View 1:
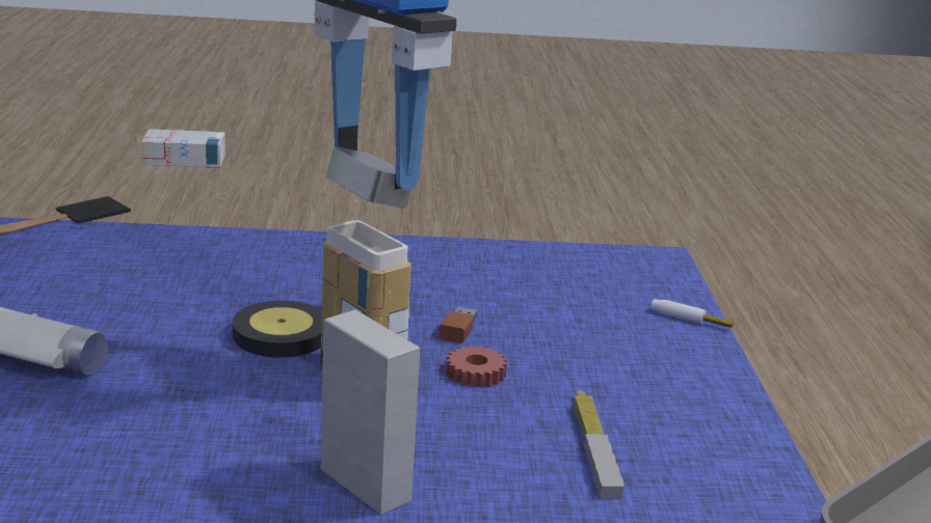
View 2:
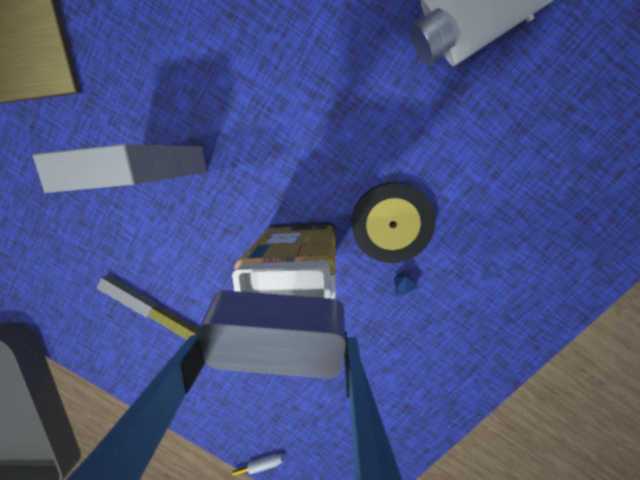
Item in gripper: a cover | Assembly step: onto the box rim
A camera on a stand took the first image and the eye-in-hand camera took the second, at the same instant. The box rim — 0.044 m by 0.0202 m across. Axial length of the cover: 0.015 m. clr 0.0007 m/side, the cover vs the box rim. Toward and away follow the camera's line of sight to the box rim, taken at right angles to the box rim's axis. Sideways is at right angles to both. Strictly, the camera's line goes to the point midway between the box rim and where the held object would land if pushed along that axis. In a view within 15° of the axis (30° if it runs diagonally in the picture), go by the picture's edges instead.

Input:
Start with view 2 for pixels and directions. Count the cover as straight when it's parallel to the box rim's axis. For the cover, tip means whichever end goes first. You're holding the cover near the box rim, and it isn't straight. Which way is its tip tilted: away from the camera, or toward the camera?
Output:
toward
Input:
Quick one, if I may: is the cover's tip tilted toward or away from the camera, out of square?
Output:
Toward
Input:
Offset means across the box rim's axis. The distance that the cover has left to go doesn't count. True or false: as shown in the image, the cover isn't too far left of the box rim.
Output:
True
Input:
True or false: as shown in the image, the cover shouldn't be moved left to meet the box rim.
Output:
False
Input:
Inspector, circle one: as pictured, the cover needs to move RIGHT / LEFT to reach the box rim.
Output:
Left
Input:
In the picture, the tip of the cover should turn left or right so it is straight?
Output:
right
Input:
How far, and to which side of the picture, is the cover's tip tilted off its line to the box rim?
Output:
6.9° to the left
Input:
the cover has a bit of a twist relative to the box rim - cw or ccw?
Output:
cw
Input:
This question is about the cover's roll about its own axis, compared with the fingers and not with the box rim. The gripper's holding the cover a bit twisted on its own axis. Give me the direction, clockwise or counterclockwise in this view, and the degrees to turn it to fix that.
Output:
Counterclockwise, 5.1°
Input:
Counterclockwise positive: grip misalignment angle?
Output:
-5.1°
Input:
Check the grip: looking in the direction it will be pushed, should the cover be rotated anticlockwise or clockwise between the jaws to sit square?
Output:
It should be rotated anticlockwise between the jaws.
